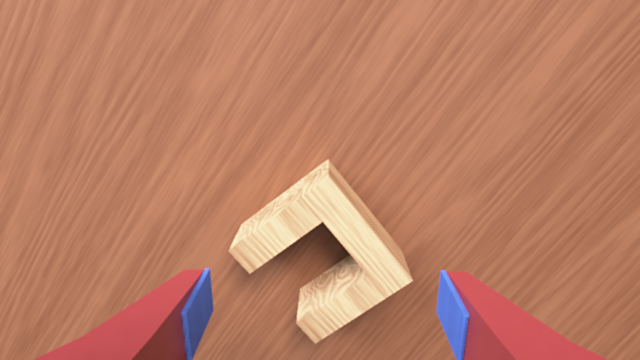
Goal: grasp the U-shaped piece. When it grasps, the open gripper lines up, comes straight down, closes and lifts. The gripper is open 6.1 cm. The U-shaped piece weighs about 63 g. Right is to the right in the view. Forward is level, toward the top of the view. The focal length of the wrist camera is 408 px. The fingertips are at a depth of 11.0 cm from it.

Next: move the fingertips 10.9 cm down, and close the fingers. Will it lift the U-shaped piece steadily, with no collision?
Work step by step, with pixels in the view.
Open fingertips: (267, 173) and (384, 174)
Their height above the table: 2.4 cm
Way in: clear.
The fingers overlap it by 1.1 cm from their tips.
They meet a corner or a slope.
That's too steep for friction to hold.
Answer: No.

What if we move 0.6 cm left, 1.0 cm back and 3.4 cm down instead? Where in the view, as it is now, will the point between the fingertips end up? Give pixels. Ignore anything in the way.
(307, 261)

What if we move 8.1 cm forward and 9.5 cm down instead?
(326, 3)

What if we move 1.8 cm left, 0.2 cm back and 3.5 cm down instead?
(273, 238)

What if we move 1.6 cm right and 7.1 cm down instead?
(362, 199)

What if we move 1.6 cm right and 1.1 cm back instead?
(381, 326)

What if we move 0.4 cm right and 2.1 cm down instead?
(338, 253)

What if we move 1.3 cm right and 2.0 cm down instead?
(365, 254)

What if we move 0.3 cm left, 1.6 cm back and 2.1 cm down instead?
(315, 295)
